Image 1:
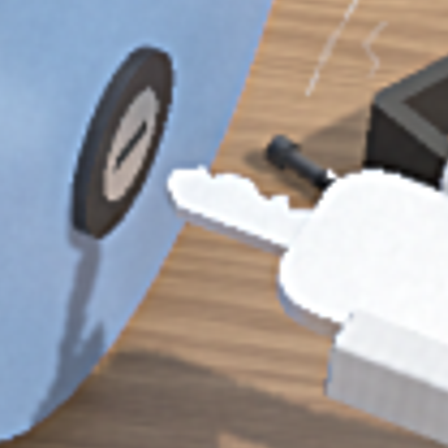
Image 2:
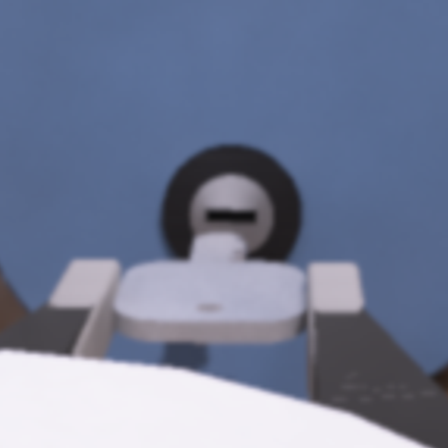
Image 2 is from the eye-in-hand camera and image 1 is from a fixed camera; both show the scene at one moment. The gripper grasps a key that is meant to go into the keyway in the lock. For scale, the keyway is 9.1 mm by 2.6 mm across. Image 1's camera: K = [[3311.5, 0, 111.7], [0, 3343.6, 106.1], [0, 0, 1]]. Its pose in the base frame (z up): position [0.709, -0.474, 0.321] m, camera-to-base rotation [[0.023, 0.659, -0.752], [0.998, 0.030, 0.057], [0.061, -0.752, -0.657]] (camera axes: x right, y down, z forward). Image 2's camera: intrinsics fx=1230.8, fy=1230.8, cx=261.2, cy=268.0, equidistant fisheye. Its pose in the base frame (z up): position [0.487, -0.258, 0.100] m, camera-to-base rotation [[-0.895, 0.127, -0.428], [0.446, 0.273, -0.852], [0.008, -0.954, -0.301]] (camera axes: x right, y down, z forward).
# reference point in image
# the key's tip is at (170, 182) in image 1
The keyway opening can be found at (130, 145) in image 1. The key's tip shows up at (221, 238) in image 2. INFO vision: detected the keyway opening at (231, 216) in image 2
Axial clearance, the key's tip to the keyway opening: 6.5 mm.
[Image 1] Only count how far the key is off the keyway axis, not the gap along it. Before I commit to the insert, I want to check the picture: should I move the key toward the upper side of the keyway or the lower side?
Move it toward the upper side in the picture.

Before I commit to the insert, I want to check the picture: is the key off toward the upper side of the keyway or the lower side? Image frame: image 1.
It's off toward the lower side in the picture.

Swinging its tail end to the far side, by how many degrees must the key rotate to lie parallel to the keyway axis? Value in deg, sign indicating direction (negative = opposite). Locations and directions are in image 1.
0

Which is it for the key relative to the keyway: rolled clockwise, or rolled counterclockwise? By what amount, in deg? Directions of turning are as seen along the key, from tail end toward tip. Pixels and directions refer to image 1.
0°
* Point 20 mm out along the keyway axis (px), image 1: (274, 199)
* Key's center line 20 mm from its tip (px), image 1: (316, 237)
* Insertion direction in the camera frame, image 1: [-0.89, -0.33, 0.30]
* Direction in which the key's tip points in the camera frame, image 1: [-0.90, -0.33, 0.29]
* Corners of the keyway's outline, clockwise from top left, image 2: (205, 208), (257, 209), (257, 223), (205, 222)
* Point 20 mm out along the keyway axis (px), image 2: (226, 248)
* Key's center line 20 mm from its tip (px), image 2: (216, 274)
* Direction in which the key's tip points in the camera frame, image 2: [0.01, -0.30, 0.95]
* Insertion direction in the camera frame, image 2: [0.02, -0.30, 0.95]
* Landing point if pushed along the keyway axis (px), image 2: (223, 228)
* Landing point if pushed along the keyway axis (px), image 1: (124, 165)

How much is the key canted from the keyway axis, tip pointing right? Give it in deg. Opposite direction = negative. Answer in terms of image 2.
-1
